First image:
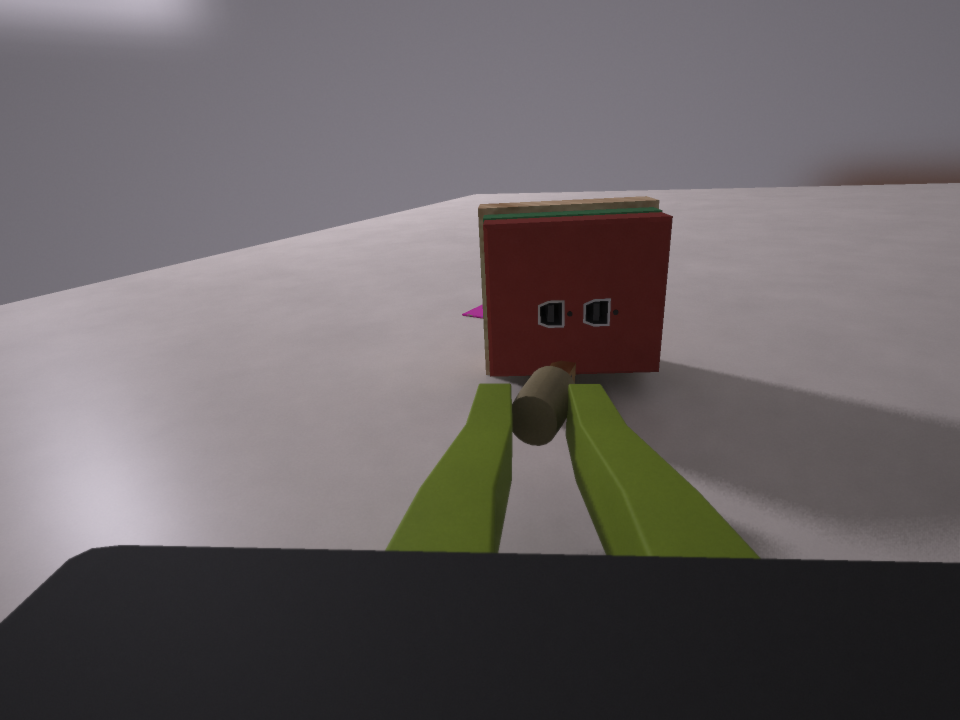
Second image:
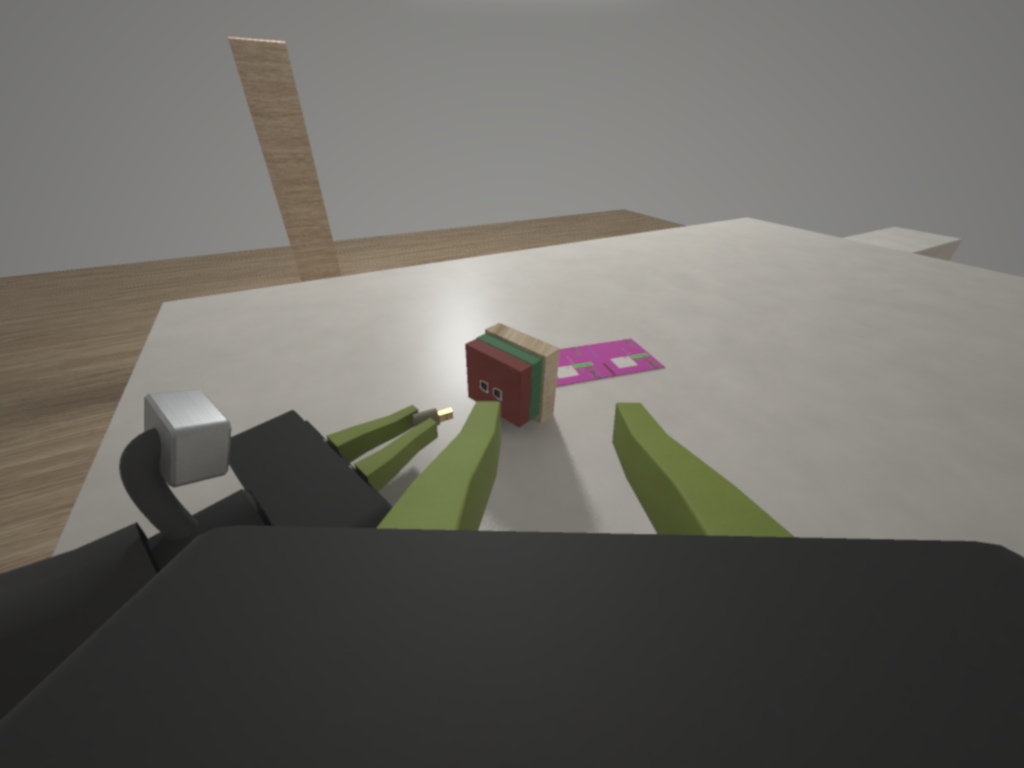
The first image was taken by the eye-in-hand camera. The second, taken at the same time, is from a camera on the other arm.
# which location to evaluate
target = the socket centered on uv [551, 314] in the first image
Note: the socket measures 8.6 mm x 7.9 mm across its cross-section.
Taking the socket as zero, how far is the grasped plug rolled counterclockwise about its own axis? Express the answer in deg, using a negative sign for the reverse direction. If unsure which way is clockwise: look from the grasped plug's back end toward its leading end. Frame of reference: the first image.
-2
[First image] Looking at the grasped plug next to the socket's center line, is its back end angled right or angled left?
left
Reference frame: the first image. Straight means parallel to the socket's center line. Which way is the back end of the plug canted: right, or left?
It's canted left.
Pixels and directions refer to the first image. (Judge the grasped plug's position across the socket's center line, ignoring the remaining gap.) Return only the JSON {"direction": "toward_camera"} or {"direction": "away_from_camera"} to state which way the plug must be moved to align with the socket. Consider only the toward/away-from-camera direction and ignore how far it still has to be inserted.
{"direction": "toward_camera"}
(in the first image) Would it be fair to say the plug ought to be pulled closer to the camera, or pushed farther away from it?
pulled
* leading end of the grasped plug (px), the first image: (563, 372)
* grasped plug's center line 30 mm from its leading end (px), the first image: (533, 419)
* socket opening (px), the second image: (483, 386)
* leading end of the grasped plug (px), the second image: (451, 412)
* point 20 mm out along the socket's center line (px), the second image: (466, 396)
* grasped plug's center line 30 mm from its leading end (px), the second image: (415, 422)
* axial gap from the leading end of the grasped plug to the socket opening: 37.8 mm
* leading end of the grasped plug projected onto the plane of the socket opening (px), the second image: (484, 392)
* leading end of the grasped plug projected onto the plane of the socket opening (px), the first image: (552, 331)
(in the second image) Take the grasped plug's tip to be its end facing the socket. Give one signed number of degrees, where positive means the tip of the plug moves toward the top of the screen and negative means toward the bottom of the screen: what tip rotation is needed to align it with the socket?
14
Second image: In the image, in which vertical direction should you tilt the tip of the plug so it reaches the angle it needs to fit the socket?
Up
